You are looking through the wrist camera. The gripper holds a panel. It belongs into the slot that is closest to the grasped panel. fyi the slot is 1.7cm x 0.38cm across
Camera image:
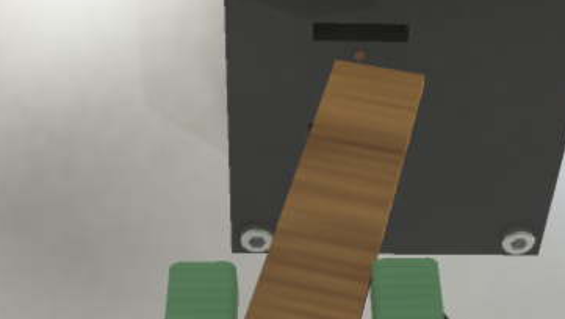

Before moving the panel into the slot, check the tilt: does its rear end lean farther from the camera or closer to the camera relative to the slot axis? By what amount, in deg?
10° farther
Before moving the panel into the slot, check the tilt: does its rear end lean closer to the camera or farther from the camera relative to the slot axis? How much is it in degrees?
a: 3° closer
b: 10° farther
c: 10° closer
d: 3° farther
b
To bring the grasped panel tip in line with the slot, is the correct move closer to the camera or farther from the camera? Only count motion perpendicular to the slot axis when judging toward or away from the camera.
Closer
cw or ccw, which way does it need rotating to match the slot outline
cw
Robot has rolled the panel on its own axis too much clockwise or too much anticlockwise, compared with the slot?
anticlockwise
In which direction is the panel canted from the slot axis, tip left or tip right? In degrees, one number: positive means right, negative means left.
+18
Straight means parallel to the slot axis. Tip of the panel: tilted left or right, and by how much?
Right by 18°
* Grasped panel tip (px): (379, 71)
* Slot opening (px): (360, 32)
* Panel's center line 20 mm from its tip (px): (351, 161)
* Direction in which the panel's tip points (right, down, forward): [0.26, -0.75, 0.61]
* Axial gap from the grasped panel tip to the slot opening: 10.2 mm
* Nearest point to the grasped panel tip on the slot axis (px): (364, 65)
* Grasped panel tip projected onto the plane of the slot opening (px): (375, 37)
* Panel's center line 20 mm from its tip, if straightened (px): (389, 146)
